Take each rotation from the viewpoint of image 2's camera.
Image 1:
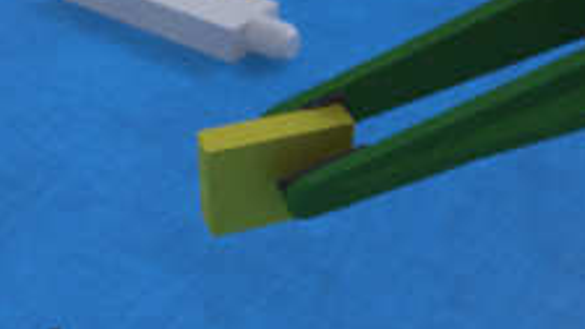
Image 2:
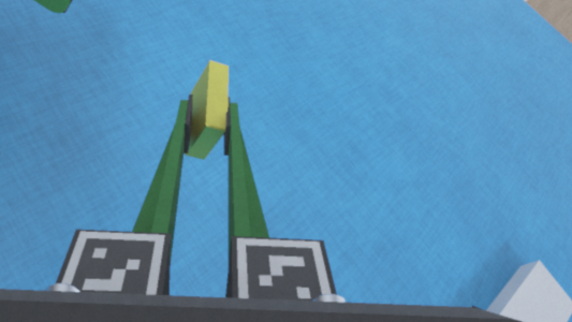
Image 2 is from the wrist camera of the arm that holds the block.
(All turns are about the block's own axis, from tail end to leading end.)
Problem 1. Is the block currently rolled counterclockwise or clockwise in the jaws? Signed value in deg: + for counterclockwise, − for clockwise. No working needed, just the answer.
-19.6
